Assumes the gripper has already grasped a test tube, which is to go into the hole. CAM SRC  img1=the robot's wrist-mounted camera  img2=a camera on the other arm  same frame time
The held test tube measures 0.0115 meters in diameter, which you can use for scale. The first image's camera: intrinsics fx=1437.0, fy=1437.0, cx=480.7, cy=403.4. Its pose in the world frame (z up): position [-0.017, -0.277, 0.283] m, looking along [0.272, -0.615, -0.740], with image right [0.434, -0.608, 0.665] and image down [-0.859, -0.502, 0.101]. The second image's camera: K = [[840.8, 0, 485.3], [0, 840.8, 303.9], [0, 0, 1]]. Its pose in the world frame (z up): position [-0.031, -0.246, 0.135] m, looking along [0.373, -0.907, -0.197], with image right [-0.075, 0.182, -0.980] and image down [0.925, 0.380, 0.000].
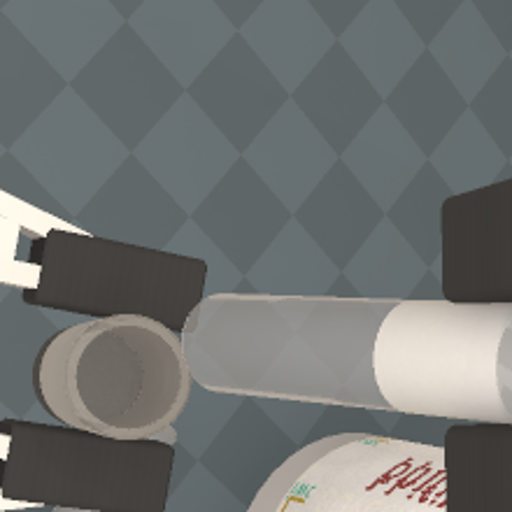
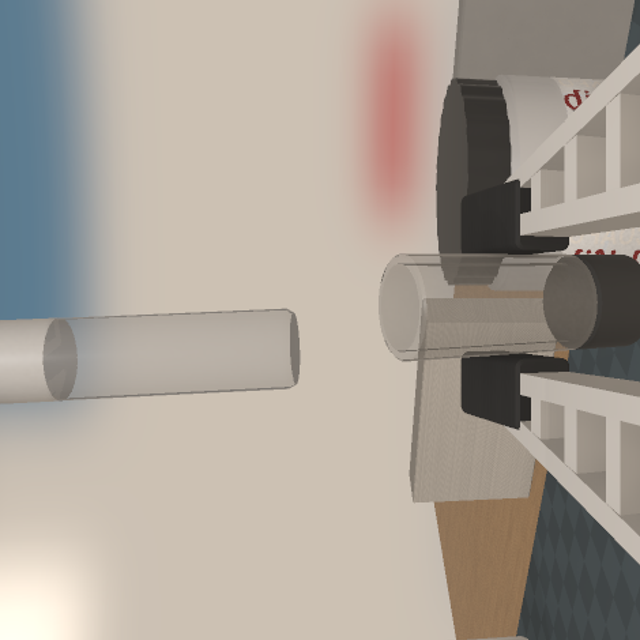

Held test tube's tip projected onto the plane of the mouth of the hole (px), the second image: [379, 343]
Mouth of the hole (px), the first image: [129, 377]
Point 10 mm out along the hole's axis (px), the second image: [333, 309]
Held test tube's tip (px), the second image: [295, 348]
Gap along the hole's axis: 13.2 mm
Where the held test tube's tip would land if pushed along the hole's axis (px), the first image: [195, 344]
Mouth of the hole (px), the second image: [399, 307]
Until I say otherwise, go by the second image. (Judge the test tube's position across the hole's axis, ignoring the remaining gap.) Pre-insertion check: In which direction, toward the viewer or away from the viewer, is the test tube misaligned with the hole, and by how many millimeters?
Away from the viewer, 7.5 mm
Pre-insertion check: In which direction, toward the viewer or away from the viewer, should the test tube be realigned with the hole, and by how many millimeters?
Toward the viewer, 7.5 mm
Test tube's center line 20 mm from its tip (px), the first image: [333, 350]
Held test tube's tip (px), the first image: [217, 342]
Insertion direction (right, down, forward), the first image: [-0.38, -0.02, 0.92]
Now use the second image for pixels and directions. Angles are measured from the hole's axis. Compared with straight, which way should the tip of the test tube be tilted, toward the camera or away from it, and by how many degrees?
Away from the camera, 26°
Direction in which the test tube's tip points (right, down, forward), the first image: [-0.75, -0.07, 0.66]
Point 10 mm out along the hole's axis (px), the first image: [142, 377]
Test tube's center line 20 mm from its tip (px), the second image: [151, 355]
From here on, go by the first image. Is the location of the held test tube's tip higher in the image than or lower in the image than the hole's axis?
Higher
